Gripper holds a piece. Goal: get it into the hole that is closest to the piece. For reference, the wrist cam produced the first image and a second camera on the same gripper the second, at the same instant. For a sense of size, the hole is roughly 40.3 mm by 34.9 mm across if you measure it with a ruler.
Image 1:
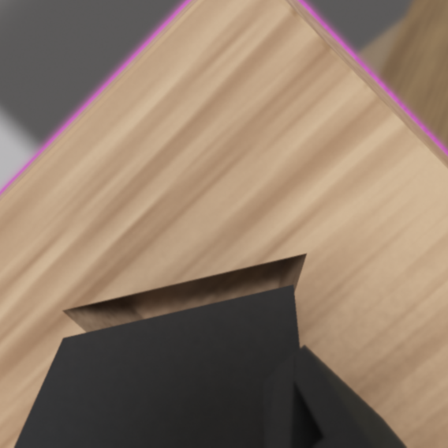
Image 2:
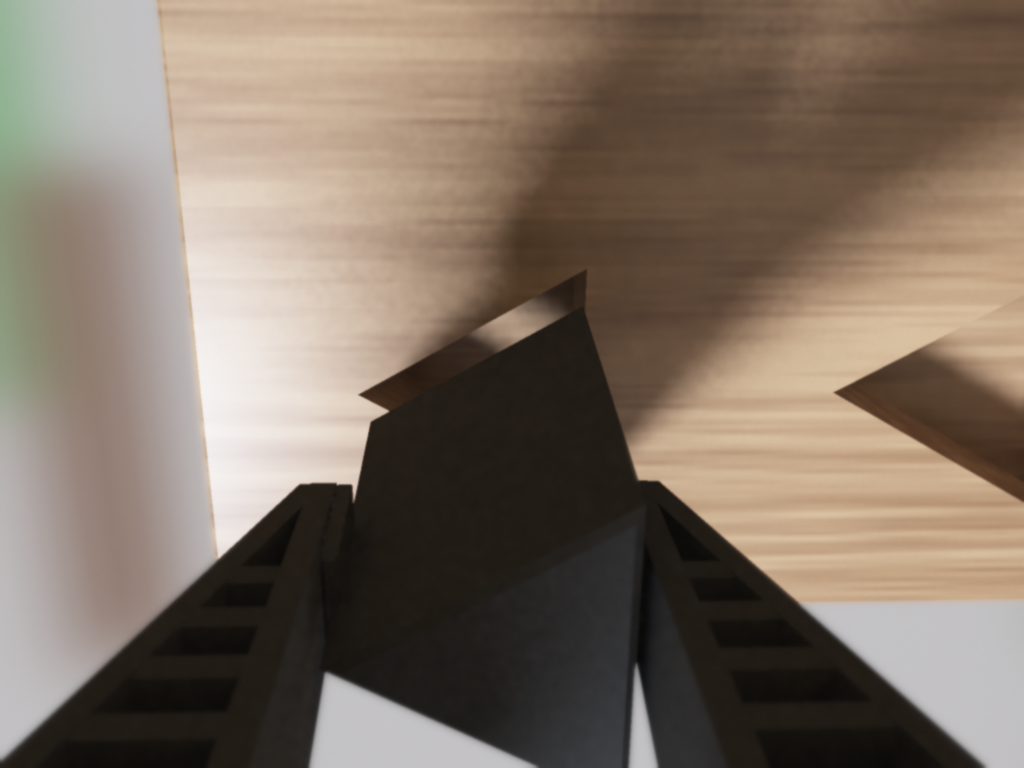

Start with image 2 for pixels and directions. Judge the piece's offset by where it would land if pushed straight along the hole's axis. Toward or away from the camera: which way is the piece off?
Away from the camera
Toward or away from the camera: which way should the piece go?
Toward the camera
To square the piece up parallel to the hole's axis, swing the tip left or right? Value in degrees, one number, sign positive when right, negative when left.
0
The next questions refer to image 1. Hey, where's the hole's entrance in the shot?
(202, 346)
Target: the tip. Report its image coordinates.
(195, 368)
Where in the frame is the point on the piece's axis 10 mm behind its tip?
(190, 405)
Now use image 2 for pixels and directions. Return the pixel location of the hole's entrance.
(507, 394)
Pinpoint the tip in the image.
(509, 418)
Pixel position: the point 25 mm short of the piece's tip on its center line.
(516, 496)
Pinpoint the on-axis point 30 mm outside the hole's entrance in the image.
(515, 482)
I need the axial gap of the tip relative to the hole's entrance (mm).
8 mm
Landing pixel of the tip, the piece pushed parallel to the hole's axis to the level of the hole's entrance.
(507, 398)
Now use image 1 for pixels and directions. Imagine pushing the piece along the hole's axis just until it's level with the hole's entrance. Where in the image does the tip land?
(198, 344)
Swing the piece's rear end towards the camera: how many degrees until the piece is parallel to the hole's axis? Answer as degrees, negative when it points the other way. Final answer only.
0
